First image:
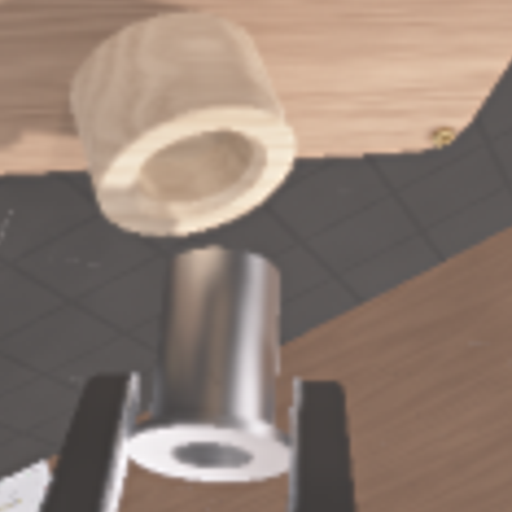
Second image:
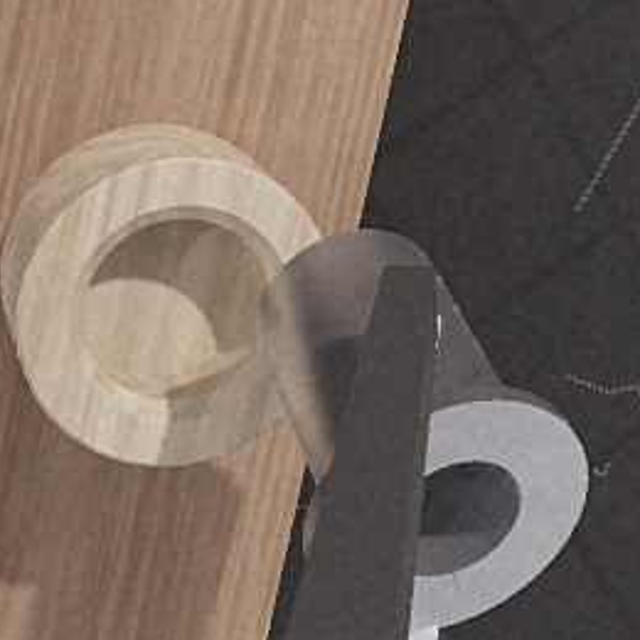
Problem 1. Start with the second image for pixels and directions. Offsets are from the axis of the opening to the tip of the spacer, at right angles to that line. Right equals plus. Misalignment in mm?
15 mm
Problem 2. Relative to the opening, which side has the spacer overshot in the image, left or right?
Right
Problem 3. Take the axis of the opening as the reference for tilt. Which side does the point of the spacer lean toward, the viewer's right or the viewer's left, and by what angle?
The viewer's left, 2.7°
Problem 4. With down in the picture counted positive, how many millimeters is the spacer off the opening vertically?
-2 mm
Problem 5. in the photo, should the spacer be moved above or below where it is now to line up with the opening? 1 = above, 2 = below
2
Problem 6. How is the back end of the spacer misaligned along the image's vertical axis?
Tilted down
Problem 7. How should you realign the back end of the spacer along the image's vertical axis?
Tilt it up
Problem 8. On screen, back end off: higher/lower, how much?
Lower, 20.8°
